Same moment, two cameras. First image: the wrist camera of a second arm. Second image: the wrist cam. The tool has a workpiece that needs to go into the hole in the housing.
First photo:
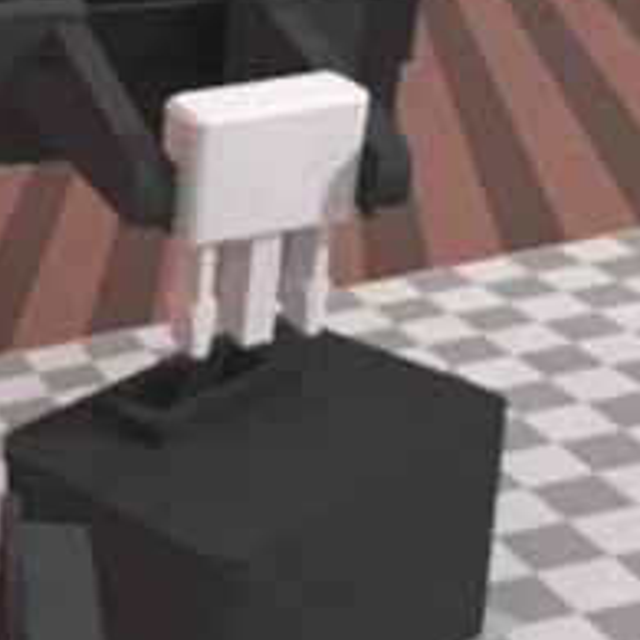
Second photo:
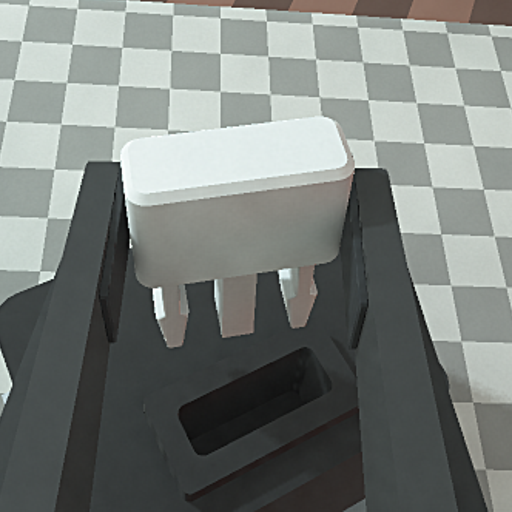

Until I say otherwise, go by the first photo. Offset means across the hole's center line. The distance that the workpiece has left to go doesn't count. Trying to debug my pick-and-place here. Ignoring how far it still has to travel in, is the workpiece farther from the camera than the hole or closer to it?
Closer
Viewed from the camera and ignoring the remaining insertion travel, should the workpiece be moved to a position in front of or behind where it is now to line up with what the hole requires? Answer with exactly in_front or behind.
behind
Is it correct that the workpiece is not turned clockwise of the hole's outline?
No
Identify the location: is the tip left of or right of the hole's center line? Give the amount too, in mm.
right, 6.9 mm
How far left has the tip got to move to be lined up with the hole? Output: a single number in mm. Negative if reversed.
+6.9
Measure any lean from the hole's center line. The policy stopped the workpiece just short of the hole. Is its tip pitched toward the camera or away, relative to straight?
Its tip is pitched away from the camera.
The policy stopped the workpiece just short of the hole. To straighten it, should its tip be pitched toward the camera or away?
Its tip should be pitched toward the camera.
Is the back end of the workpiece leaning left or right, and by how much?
Right, 4°
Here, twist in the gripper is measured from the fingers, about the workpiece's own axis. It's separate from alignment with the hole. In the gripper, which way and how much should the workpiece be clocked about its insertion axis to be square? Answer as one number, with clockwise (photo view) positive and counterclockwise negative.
12°
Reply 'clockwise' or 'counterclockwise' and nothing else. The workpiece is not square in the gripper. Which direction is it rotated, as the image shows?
counterclockwise
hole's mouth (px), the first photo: [197, 376]
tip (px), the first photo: [244, 334]
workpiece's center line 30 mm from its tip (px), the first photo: [262, 142]
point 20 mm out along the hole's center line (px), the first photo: [197, 258]
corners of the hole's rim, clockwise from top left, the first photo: [122, 394], [231, 343], [270, 359], [161, 412]
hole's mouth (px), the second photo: [256, 398]
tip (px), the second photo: [233, 315]
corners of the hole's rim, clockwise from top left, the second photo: [174, 409], [308, 344], [336, 388], [198, 459]
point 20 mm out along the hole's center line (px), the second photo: [269, 341]
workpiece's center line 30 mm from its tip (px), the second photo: [236, 190]
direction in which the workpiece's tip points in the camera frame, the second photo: [-0.01, 0.69, 0.72]
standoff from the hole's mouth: 10.5 mm
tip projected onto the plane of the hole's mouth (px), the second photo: [228, 345]
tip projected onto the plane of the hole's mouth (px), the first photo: [243, 397]
